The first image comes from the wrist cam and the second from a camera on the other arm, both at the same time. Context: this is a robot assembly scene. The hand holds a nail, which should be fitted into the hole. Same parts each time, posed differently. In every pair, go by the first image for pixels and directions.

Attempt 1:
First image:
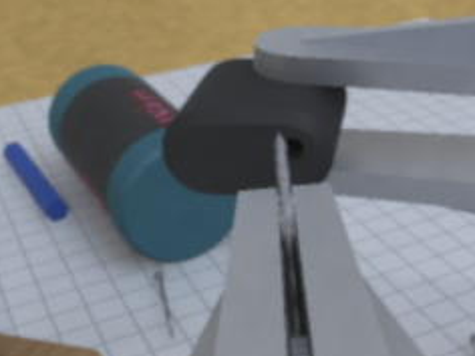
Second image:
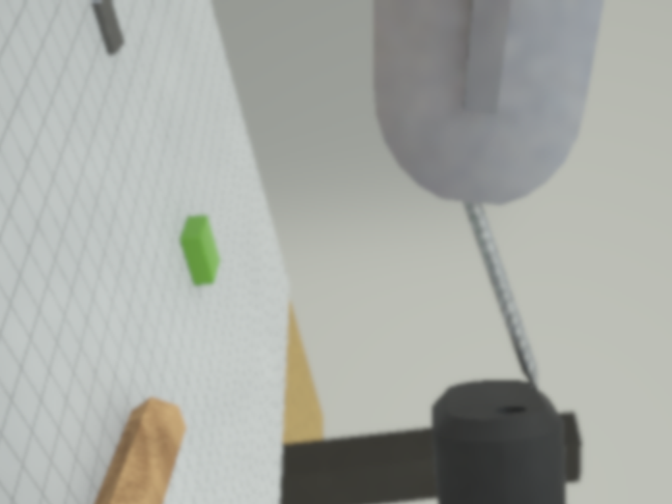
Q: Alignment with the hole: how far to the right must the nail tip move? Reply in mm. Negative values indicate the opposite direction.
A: 3
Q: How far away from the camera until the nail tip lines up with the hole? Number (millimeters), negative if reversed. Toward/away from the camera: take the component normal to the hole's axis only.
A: 2
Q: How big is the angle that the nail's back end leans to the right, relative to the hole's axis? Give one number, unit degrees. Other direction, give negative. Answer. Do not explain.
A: 16
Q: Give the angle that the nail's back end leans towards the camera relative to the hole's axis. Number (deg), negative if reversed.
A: -12
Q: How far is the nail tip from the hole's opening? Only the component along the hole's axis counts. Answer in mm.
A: 2 mm

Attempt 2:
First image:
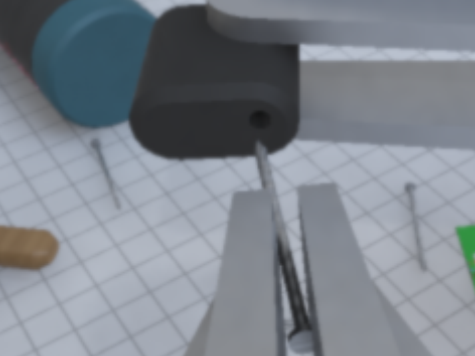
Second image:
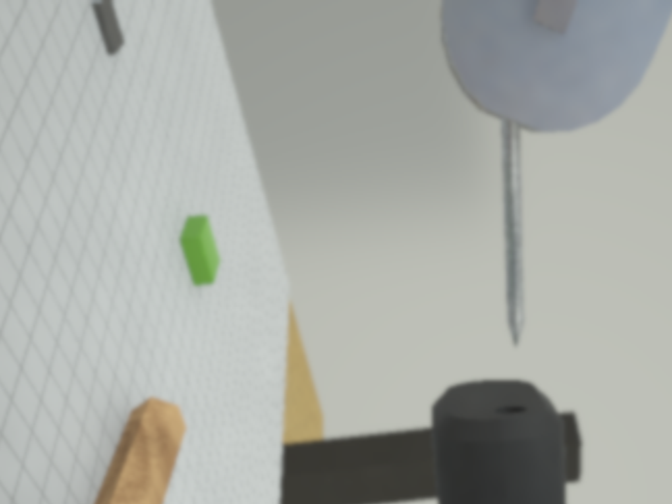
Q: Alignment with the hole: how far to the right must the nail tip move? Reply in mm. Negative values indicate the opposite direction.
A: 0
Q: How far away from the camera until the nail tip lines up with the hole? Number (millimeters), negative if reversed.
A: 1
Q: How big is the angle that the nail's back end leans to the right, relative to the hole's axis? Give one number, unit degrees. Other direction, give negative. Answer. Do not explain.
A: 10
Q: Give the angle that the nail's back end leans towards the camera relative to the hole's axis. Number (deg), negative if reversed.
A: 2
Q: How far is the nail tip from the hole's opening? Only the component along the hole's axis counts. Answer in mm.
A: 7 mm

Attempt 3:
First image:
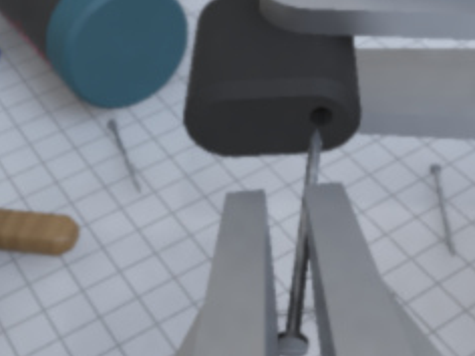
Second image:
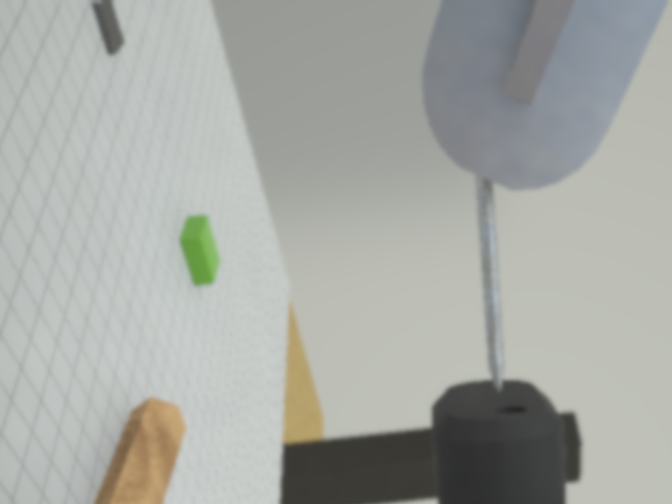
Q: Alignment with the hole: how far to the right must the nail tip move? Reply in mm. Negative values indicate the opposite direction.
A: 1
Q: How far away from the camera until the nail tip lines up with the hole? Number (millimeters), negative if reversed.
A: -1
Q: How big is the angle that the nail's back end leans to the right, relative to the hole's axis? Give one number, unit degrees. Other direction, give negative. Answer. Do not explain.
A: -6
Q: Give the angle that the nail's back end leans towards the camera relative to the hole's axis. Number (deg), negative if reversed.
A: 0
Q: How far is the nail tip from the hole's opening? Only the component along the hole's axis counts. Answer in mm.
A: 2 mm

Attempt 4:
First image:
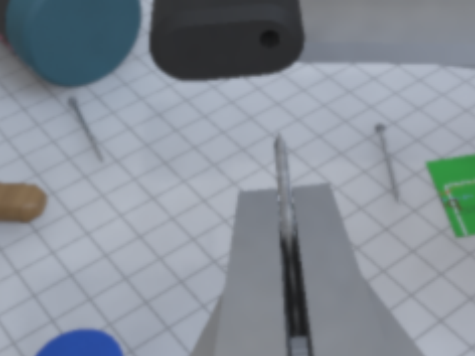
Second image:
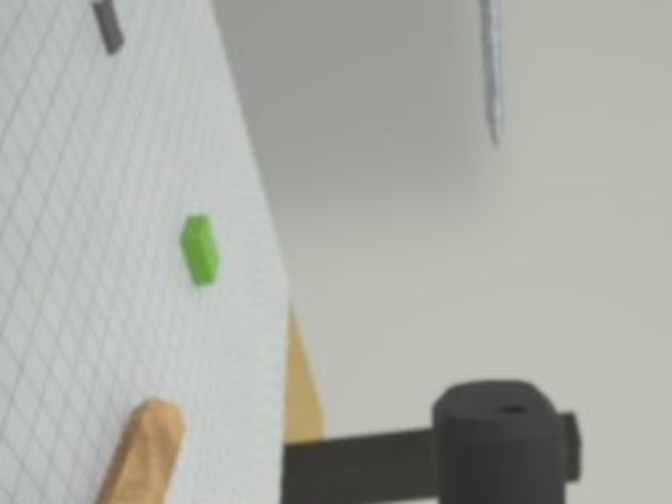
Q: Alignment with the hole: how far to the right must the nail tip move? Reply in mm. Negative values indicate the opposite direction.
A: 0
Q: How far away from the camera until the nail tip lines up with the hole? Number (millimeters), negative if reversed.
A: 0
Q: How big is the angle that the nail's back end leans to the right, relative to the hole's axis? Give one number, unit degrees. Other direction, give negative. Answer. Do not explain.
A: 0
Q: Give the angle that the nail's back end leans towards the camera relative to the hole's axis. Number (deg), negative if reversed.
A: 0
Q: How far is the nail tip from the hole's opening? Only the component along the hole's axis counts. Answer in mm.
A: 27 mm

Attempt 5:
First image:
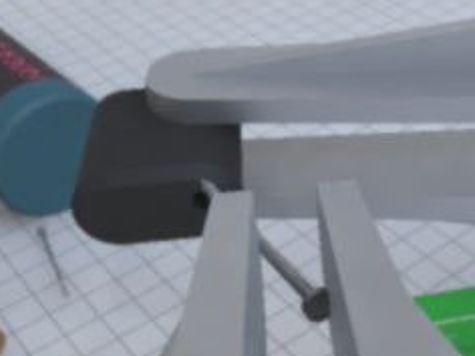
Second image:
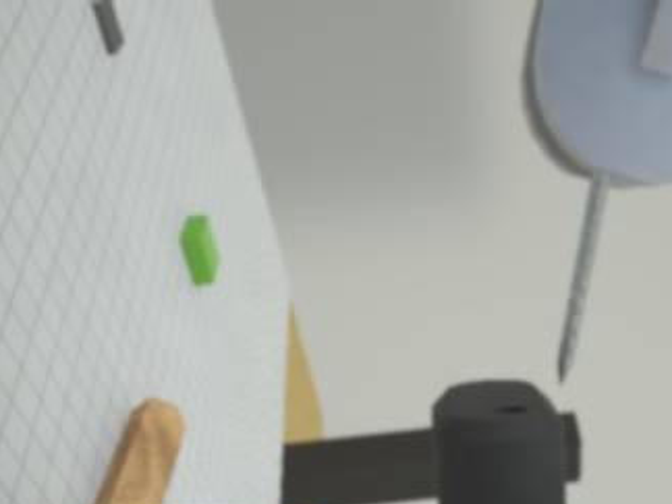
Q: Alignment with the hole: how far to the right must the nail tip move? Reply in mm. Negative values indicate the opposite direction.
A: 1
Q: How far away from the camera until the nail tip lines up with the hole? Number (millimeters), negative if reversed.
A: 6
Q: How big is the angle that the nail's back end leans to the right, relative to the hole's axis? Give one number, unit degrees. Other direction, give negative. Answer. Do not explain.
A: 21
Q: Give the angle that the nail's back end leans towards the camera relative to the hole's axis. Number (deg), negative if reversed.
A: 13
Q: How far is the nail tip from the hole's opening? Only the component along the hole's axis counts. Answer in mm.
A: 3 mm

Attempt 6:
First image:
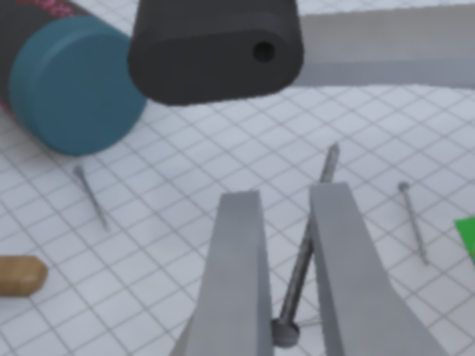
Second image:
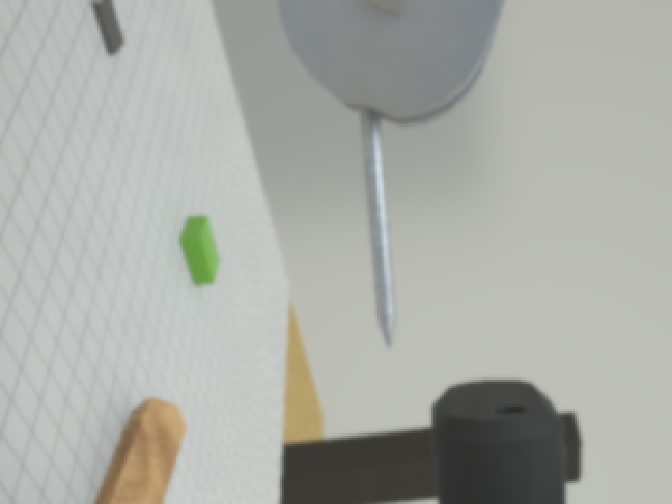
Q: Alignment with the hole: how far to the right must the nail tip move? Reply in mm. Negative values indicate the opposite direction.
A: -9
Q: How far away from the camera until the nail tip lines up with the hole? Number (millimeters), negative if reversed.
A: -12
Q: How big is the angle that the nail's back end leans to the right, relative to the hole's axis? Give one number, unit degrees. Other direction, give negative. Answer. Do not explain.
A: -15
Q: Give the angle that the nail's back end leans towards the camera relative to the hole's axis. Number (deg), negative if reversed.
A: 0
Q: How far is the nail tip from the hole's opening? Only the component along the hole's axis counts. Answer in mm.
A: 9 mm
